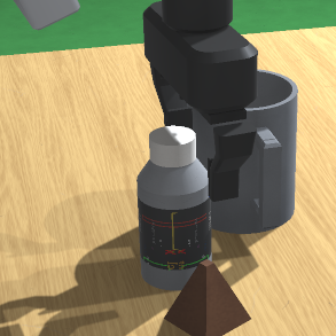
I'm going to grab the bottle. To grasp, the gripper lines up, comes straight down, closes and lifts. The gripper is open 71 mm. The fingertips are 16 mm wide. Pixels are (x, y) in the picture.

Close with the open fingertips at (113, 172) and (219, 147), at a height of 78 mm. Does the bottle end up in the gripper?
Yes.
